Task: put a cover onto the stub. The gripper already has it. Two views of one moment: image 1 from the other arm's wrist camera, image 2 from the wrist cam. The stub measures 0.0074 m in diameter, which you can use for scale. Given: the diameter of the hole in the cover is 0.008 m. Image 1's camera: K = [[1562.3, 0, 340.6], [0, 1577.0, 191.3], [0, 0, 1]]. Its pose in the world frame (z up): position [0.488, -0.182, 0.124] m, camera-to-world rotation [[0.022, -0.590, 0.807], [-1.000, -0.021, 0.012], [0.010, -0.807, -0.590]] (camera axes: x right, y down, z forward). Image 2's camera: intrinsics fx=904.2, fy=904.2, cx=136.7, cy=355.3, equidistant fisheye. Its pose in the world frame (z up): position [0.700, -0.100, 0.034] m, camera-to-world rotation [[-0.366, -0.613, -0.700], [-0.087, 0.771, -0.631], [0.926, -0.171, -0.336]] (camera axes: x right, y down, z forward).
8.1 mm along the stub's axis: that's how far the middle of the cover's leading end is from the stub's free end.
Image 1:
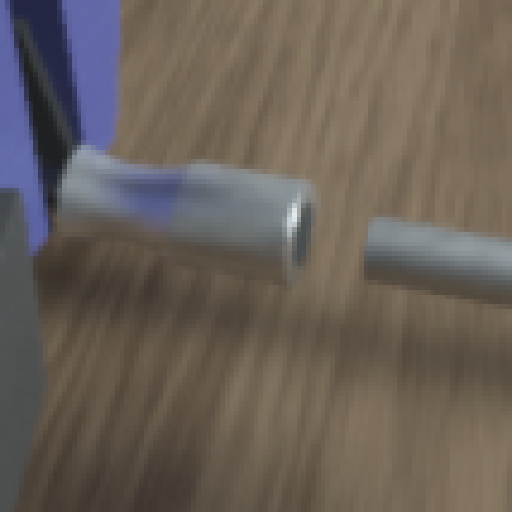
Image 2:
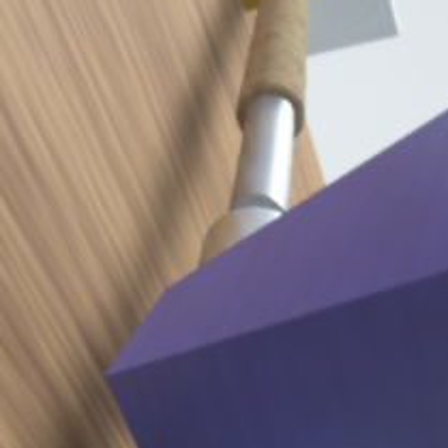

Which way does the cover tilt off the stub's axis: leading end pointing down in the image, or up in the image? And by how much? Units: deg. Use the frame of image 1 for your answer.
0°

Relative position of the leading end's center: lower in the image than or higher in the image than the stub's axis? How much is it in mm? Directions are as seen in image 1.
0 mm

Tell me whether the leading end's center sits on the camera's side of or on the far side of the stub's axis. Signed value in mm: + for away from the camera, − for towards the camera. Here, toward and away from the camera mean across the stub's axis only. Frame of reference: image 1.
0
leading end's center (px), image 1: (303, 234)
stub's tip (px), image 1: (371, 248)
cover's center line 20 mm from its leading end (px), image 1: (139, 204)
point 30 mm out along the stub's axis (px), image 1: (124, 204)
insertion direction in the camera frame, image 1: [0.96, 0.17, -0.21]
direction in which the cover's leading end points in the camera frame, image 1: [0.96, 0.17, -0.21]
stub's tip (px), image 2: (257, 220)
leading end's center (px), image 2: (254, 253)
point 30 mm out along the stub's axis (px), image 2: (236, 369)
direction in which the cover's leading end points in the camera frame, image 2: [0.17, -0.60, 0.78]
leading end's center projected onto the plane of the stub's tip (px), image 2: (259, 220)
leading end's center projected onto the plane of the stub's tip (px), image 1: (371, 246)
